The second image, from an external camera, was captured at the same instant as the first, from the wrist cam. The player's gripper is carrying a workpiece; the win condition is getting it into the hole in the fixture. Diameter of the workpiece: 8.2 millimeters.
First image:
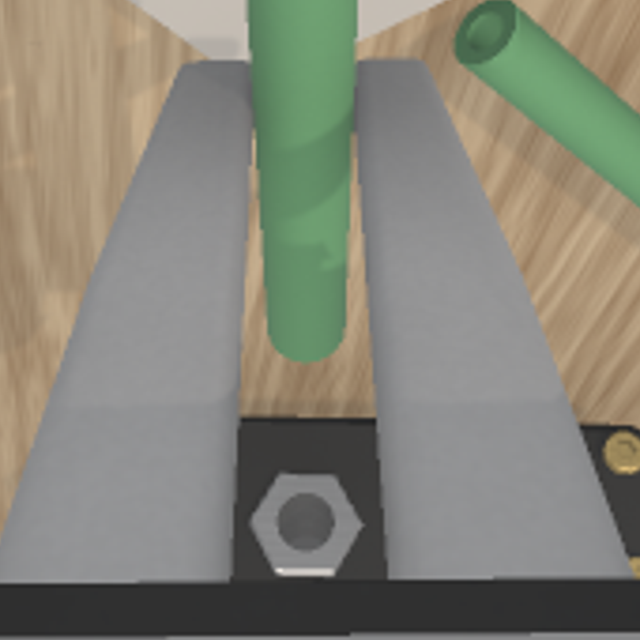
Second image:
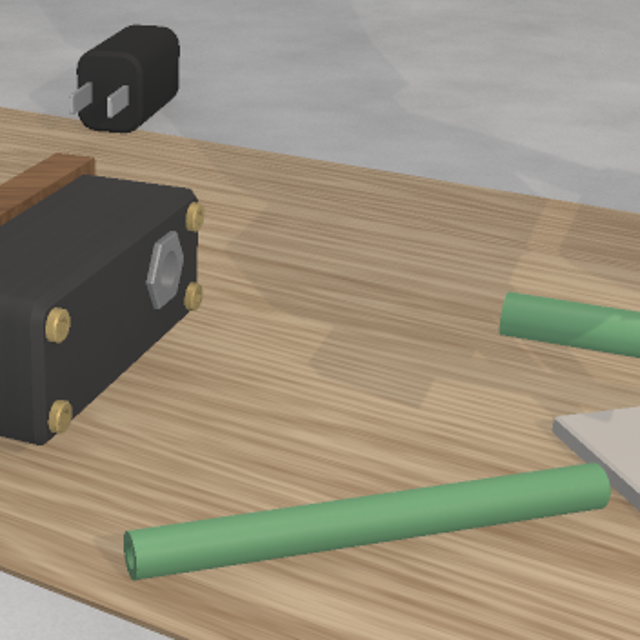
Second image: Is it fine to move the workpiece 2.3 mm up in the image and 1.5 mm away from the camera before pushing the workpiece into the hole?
Not yet. That move goes the wrong way. Move the workpiece 2.3 mm down in the image and 1.5 mm away from the camera. Then push it straight in.
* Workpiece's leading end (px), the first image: [306, 325]
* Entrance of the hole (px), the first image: [305, 521]
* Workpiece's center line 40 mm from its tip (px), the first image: [303, 97]
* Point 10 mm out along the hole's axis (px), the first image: [305, 497]
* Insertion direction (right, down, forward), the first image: [0.01, 0.64, 0.77]
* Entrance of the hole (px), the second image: [169, 270]
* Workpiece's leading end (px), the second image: [504, 313]
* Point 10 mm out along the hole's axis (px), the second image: [214, 278]
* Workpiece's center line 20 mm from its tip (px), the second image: [619, 331]
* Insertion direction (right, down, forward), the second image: [-0.88, -0.18, 0.43]
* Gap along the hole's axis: 67.8 mm
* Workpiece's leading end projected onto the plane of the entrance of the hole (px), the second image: [168, 259]
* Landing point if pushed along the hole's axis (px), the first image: [308, 540]
